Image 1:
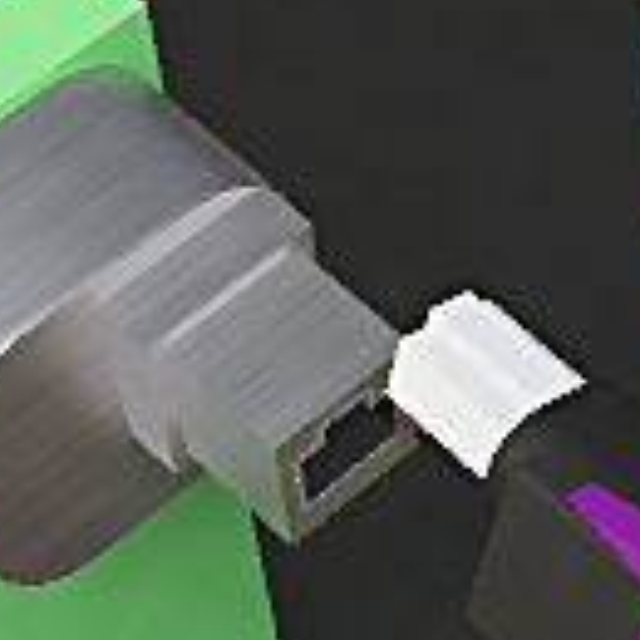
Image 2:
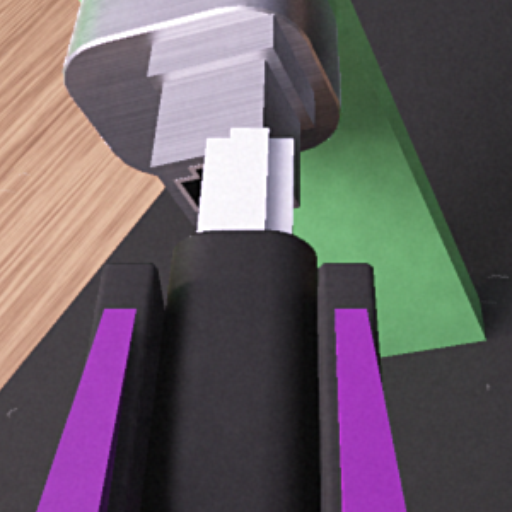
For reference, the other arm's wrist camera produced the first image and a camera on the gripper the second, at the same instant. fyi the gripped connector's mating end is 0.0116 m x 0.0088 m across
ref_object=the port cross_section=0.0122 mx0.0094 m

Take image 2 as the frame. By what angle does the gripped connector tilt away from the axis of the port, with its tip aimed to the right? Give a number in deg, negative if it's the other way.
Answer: 0

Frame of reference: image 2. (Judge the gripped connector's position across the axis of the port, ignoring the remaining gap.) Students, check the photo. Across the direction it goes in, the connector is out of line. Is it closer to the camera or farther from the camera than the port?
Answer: Closer

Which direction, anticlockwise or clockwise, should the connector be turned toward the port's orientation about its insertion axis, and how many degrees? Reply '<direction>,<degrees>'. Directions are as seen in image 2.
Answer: anticlockwise,19

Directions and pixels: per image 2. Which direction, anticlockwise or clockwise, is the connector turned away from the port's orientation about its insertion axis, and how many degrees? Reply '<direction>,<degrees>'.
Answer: clockwise,19

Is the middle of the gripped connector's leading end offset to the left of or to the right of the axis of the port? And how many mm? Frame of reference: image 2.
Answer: 3.1 mm right

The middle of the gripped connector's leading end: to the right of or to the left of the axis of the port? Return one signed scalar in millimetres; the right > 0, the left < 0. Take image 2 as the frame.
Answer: 3.1
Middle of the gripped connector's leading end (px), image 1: [435, 345]
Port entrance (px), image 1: [349, 447]
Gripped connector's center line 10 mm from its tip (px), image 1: [509, 408]
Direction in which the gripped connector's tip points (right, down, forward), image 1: [-0.69, -0.66, 0.30]
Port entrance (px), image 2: [227, 187]
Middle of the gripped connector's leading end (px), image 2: [251, 151]
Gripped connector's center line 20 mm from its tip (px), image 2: [242, 294]
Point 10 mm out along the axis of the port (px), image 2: [222, 249]
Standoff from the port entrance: 4.0 mm
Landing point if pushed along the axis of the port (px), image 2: [252, 128]
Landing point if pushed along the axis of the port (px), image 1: [407, 320]

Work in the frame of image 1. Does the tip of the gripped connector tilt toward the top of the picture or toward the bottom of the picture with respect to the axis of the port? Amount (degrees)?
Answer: 1° up
